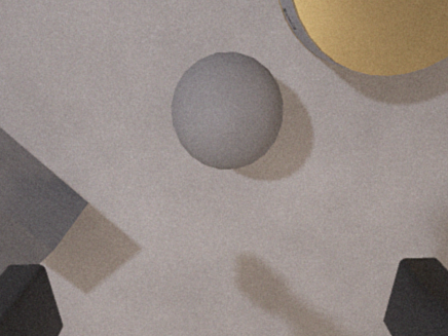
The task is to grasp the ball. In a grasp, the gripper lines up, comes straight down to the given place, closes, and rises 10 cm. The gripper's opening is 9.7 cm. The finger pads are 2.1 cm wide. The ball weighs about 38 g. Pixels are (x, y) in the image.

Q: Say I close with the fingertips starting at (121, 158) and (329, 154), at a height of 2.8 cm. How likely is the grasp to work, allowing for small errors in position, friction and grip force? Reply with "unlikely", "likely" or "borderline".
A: borderline
